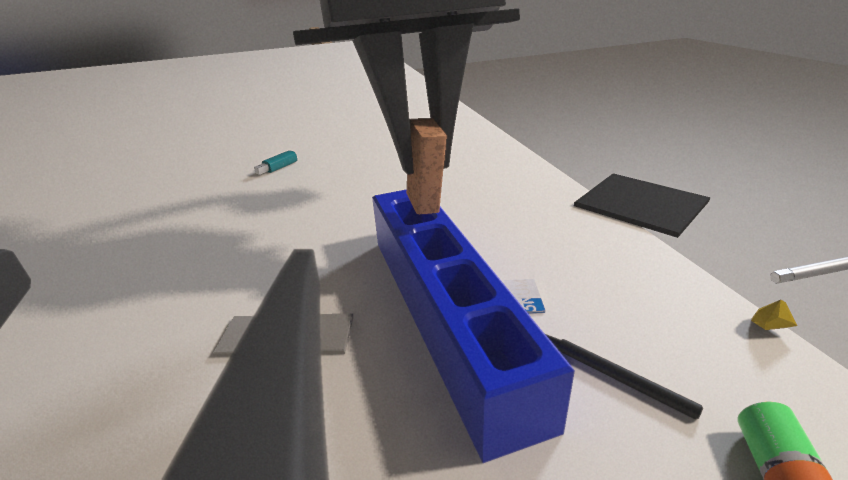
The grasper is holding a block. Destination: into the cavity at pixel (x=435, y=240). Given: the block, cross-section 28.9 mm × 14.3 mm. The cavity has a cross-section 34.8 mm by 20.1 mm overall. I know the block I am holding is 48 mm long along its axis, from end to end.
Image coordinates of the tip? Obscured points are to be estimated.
[422, 201]
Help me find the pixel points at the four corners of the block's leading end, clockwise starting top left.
[405, 191], [427, 190], [440, 212], [416, 214]
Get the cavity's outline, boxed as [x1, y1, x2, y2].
[412, 225, 459, 257]
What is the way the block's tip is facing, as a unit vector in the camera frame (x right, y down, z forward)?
[-0.06, 0.83, 0.55]
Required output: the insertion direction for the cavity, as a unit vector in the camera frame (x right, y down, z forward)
[0.05, 0.85, 0.53]
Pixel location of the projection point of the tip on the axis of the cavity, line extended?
[434, 218]
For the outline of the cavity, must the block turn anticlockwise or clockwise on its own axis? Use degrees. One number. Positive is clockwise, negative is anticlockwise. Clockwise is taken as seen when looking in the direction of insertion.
-3
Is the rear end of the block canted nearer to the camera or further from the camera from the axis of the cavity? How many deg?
2 degrees nearer
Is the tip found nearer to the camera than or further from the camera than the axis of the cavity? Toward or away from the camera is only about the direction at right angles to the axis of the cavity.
further
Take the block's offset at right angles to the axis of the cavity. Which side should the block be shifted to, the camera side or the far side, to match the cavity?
The camera side, 21.8 mm.
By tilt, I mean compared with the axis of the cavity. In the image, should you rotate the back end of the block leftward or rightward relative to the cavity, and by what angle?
Leftward, 7°
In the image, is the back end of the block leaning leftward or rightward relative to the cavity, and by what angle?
Rightward, 7°
